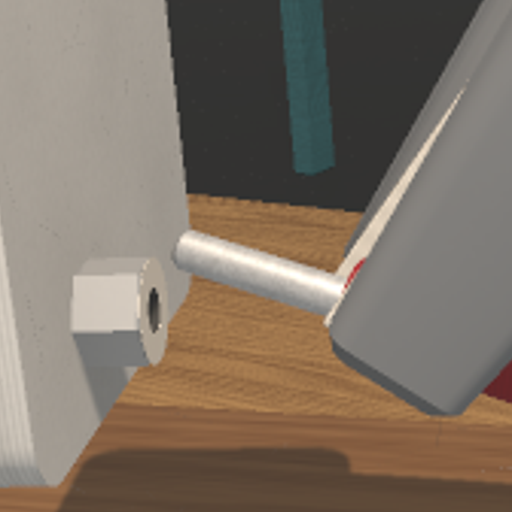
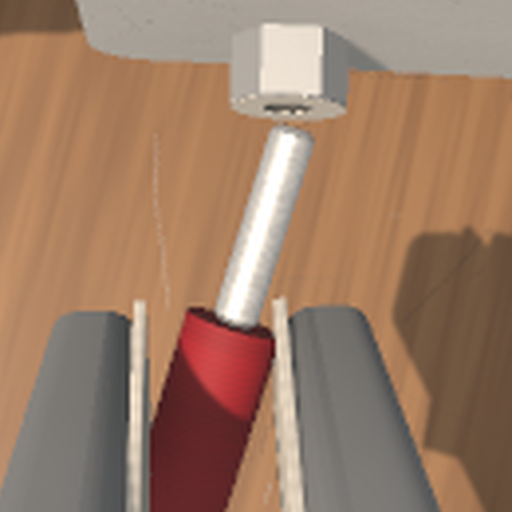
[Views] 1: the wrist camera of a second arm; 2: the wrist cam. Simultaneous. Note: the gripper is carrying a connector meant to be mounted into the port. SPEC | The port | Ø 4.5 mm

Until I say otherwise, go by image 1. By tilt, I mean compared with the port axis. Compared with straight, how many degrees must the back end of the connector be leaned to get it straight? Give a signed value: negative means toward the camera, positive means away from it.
+10°

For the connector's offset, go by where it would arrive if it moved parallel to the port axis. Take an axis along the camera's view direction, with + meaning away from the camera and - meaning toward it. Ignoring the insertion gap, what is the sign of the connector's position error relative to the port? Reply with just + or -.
-

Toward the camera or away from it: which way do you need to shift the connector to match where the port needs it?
Away
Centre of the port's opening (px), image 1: [153, 310]
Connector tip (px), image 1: [179, 248]
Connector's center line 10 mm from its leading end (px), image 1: [274, 278]
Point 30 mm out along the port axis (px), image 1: [466, 301]
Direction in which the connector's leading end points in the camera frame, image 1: [-0.92, -0.28, 0.26]
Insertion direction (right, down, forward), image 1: [-0.99, 0.03, 0.11]
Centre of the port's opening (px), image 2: [288, 108]
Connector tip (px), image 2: [295, 128]
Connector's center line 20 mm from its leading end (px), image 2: [227, 344]
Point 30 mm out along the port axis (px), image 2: [274, 440]
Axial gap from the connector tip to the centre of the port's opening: 3 mm
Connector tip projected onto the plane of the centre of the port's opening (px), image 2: [296, 94]
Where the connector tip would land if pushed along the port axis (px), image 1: [148, 249]
